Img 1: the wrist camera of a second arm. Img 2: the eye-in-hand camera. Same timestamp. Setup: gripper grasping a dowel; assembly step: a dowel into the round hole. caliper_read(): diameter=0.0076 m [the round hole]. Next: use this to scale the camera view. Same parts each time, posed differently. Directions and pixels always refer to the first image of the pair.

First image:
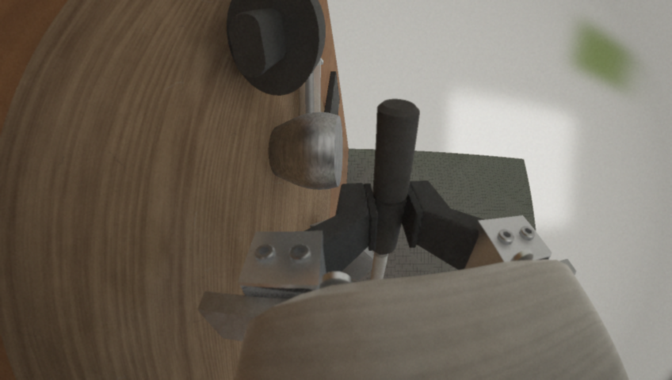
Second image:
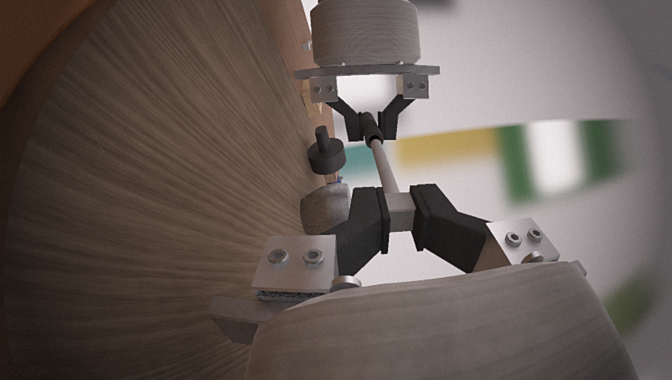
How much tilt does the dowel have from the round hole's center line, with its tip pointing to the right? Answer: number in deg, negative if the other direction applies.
0
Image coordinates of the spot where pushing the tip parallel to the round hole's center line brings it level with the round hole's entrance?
(382, 243)

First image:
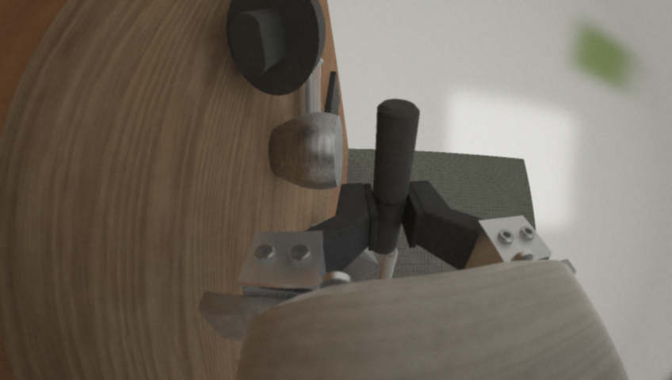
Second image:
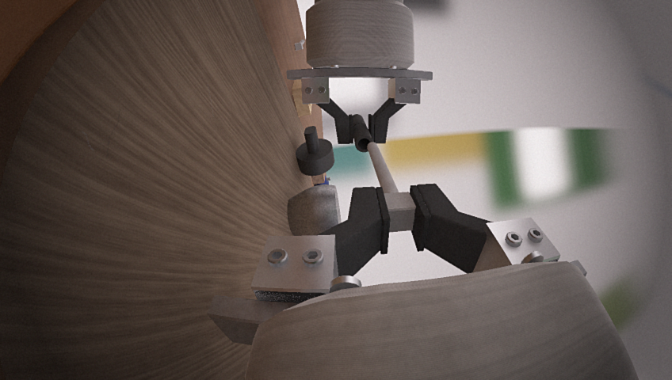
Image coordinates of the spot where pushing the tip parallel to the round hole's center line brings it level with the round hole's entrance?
(392, 243)

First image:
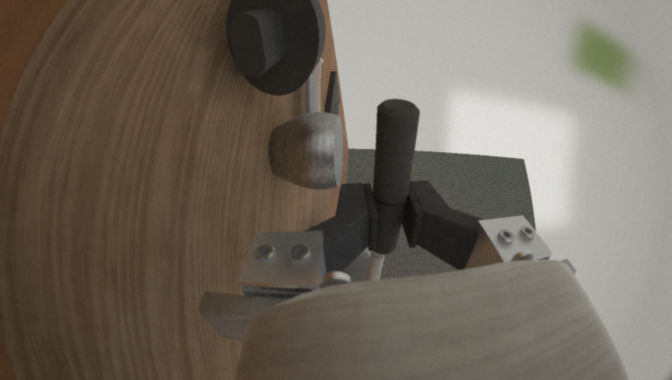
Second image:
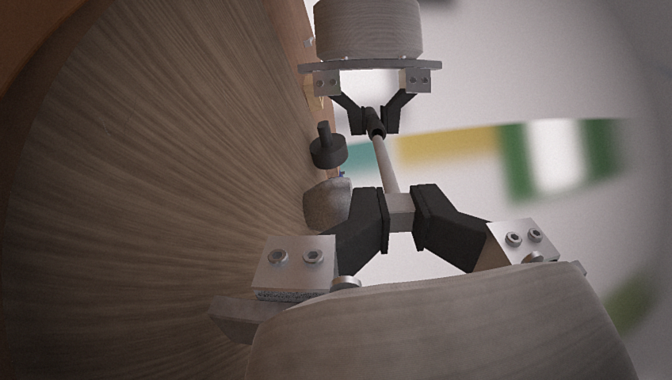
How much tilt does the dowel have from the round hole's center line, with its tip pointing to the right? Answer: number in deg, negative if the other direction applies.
1
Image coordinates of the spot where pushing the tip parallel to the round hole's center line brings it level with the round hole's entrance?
(379, 242)
